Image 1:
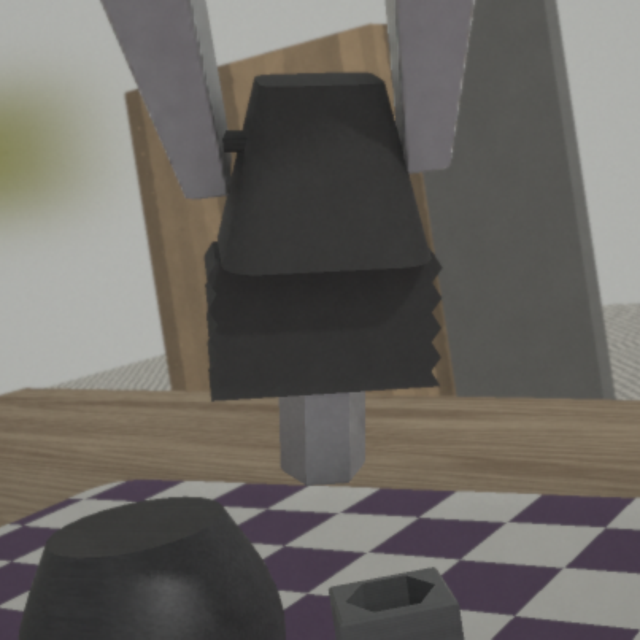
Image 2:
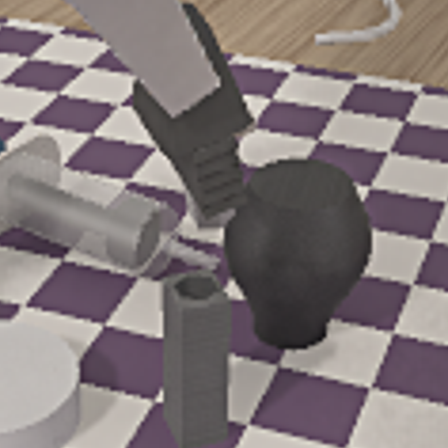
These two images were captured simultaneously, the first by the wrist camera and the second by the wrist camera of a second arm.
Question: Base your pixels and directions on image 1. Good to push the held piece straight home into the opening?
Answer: Not yet. Tilt the held piece's back end 8° left and 13° away from the camera, pivoting on its leading end. Move the held piece 5.8 mm right and 5.3 mm towards the camera. Then guide it straight in.
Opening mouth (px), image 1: (390, 593)
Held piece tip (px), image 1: (323, 467)
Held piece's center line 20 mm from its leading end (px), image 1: (321, 315)
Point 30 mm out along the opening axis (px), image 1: (352, 347)
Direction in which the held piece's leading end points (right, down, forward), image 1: [0.01, 0.97, 0.24]
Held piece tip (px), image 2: (212, 216)
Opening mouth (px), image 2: (196, 287)
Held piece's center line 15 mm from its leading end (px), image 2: (201, 164)
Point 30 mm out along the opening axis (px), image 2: (197, 170)
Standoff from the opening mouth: 14.9 mm
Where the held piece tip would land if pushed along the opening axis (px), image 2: (211, 270)
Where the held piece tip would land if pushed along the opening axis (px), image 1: (341, 584)

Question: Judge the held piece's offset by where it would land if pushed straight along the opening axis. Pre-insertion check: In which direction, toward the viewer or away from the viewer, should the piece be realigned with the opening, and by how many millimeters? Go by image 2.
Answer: Toward the viewer, 7.0 mm

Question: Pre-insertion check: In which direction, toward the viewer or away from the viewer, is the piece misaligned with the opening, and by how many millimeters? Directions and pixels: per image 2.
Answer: Away from the viewer, 7.0 mm
